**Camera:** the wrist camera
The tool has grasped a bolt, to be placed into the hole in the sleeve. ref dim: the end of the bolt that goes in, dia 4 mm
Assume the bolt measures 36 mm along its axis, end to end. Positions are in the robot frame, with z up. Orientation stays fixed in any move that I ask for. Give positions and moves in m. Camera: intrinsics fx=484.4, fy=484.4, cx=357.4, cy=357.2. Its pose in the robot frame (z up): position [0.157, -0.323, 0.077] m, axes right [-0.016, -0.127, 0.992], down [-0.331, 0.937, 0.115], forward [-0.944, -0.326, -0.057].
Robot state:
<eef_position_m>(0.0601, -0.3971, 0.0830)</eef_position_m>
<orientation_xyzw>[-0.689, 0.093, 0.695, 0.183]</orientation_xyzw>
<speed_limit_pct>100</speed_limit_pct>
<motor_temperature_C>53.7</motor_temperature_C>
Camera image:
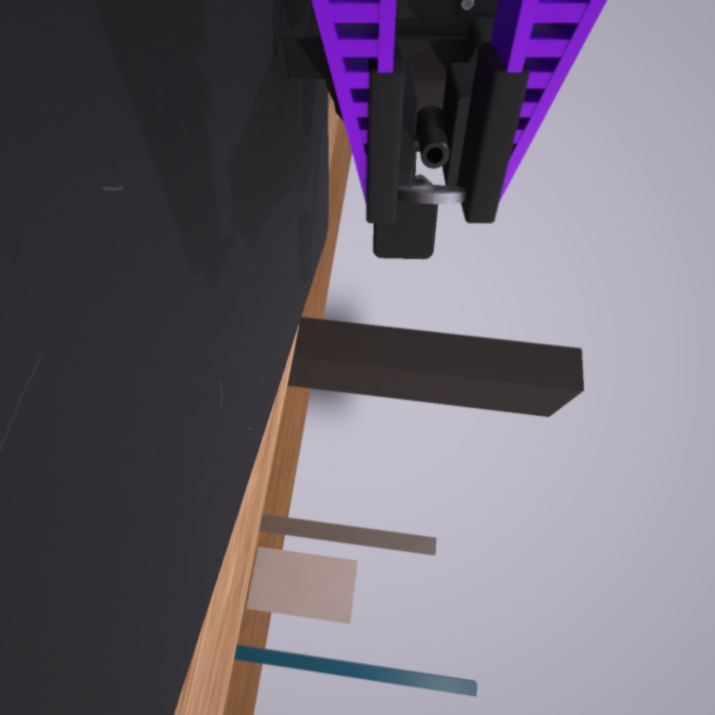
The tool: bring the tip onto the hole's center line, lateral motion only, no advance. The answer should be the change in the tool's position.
(0.0064, -0.0033, 0.0033)
